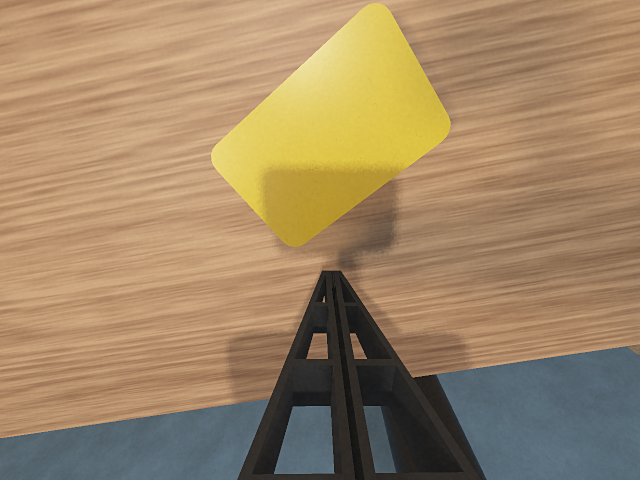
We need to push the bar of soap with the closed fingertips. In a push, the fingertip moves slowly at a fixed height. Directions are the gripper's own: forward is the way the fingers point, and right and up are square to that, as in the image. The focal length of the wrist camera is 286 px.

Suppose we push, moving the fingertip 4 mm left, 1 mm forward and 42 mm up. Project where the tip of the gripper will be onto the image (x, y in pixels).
[326, 197]

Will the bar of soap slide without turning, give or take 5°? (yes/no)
no
